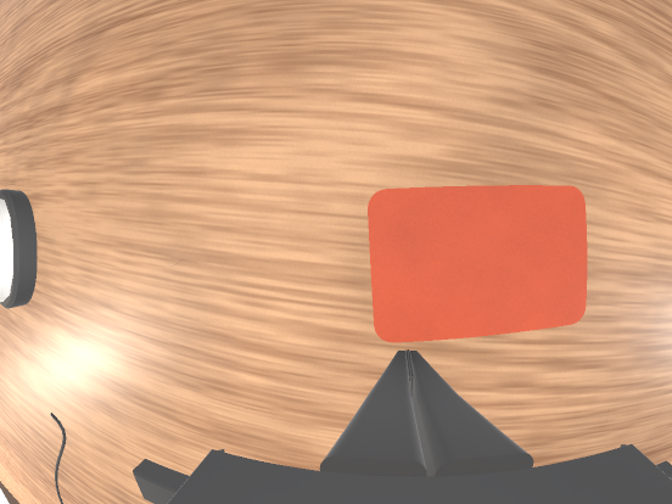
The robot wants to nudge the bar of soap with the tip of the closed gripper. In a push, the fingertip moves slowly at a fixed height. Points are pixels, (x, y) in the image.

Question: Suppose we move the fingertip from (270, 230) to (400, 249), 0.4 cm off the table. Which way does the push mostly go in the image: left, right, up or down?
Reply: right

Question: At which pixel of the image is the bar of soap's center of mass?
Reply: (480, 259)

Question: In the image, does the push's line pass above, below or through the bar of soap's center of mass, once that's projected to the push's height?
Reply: Through it

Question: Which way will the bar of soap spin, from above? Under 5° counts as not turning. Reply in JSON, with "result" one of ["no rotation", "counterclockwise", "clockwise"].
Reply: {"result": "no rotation"}
